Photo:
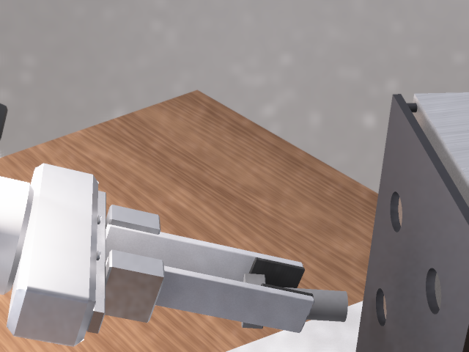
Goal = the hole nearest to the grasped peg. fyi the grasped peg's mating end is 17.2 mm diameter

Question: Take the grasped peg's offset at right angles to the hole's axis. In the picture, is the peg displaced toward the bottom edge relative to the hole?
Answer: No

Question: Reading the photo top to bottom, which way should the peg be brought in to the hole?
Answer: Toward the bottom

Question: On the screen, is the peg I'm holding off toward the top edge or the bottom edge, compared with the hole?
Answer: top

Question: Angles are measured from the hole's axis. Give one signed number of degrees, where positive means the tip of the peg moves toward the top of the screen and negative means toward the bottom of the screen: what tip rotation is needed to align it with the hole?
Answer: 6

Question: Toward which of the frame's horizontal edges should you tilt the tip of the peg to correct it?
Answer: Toward the top edge

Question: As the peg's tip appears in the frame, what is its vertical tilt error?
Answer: Tip tilted down
